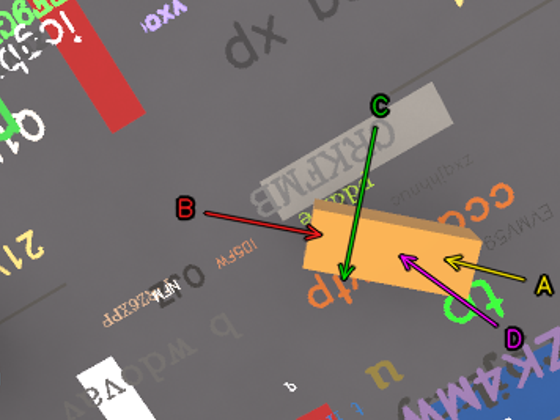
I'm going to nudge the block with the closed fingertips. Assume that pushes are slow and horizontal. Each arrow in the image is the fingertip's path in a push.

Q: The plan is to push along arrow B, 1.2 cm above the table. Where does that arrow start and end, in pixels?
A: From (205, 213) to (319, 234)

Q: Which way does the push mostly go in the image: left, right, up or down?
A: right

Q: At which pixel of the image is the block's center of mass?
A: (389, 247)

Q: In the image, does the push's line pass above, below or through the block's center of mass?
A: Through it

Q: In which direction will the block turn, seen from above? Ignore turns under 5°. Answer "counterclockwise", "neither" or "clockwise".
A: neither
